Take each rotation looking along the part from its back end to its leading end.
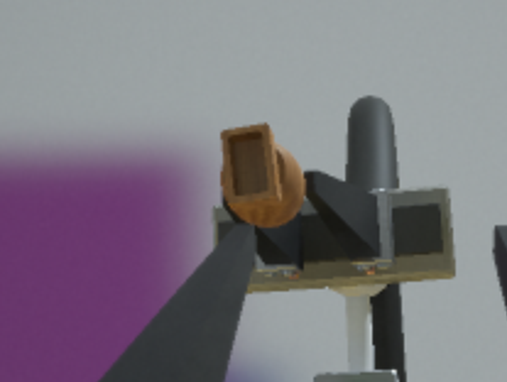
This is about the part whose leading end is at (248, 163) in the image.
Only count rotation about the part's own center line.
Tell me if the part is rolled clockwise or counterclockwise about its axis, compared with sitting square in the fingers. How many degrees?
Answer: Clockwise, 5°
